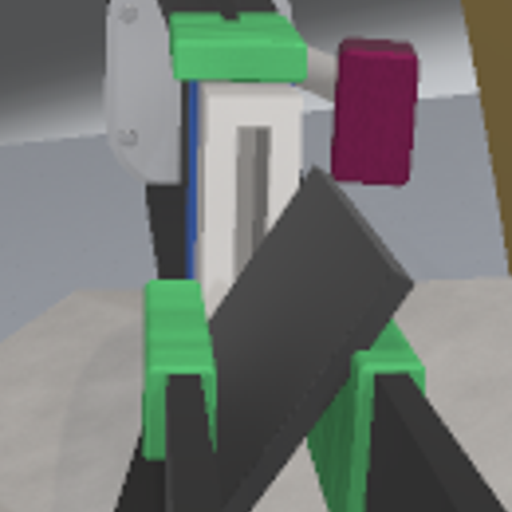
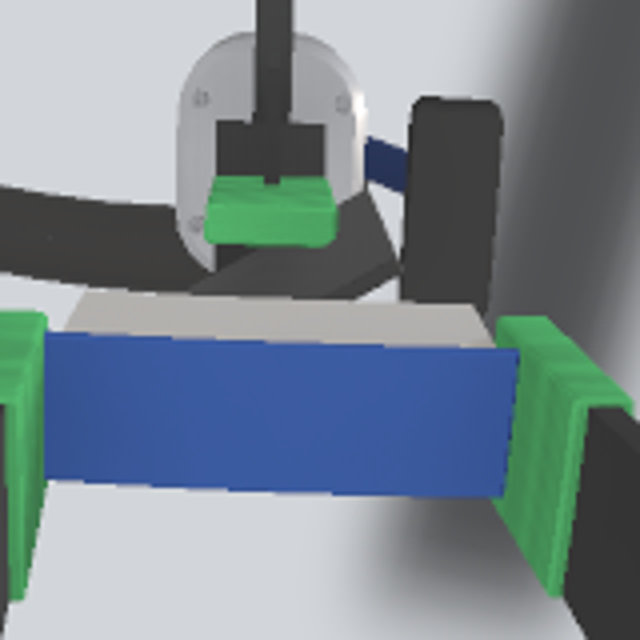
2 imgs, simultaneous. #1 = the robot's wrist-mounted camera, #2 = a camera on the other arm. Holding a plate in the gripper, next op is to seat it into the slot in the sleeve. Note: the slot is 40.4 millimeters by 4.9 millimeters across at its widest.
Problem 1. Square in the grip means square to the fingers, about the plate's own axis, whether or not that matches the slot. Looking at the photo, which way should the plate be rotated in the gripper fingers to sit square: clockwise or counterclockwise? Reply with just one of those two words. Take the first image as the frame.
counterclockwise
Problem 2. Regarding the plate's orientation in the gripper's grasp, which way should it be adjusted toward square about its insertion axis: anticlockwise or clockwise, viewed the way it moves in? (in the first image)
Anticlockwise
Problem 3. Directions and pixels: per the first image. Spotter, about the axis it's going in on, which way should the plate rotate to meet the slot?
Counterclockwise
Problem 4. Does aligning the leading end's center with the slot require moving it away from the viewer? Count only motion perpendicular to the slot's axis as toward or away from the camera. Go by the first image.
Yes
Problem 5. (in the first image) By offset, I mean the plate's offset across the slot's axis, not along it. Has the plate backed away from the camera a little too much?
No
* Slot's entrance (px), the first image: (250, 255)
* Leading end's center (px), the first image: (246, 280)
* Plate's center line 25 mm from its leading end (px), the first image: (264, 338)
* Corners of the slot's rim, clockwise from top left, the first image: (238, 128), (269, 128), (260, 376), (230, 376)
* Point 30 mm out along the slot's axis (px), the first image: (270, 315)
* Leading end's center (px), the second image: (283, 329)
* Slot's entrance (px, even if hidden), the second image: (276, 353)
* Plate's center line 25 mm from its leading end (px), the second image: (282, 284)
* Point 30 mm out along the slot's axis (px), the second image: (276, 292)
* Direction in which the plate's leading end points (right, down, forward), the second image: [-0.09, 0.16, -0.98]
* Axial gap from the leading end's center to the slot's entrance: 0.018 m
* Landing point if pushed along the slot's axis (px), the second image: (284, 368)
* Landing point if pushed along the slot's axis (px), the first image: (236, 248)
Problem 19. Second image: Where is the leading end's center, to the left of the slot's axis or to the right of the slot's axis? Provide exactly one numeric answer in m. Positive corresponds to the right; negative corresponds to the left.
0.001
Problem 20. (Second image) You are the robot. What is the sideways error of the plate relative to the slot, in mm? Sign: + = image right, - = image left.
+1 mm
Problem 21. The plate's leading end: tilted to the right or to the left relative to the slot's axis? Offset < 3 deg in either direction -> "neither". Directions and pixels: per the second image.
neither
